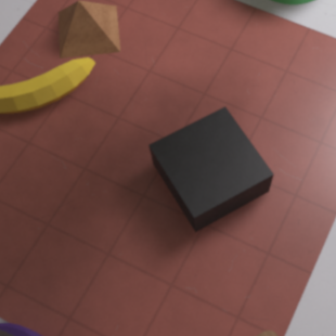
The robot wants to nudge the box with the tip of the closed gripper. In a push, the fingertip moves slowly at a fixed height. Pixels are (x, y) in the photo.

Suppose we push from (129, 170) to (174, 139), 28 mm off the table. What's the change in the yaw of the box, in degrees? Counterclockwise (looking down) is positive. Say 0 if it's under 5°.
-26

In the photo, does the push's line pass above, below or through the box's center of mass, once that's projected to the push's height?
Above it

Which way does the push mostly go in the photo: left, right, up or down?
right
